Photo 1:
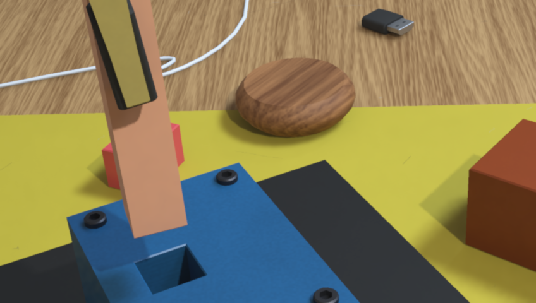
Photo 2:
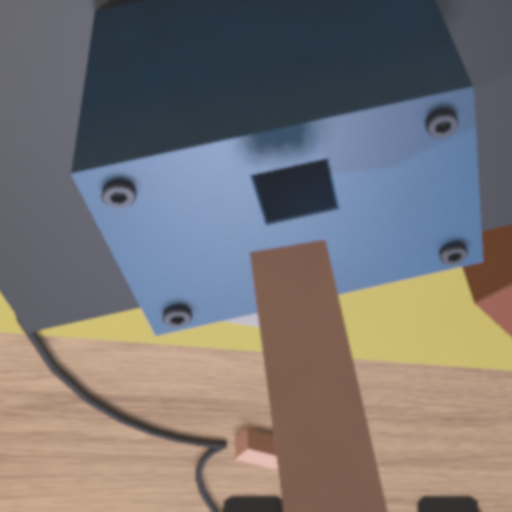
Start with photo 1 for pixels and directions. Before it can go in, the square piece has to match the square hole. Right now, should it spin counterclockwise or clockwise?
counterclockwise
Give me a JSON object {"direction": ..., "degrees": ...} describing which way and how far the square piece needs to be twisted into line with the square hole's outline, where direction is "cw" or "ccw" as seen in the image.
{"direction": "ccw", "degrees": 8}
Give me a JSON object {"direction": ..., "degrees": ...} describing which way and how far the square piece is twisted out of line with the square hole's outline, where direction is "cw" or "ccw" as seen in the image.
{"direction": "cw", "degrees": 8}
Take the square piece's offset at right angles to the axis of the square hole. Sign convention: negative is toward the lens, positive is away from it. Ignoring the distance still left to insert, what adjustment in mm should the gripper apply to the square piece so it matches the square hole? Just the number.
2.8
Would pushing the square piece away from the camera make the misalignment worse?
No
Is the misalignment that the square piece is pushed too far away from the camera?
No
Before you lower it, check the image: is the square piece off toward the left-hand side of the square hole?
Yes
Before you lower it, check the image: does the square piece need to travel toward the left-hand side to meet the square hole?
No
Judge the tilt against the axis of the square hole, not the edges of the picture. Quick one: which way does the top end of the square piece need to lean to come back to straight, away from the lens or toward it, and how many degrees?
Toward the lens, 2°
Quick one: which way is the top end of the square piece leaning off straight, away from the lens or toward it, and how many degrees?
Away from the lens, 2°
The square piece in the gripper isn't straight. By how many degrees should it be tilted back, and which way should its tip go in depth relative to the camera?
2°, tip away from the camera
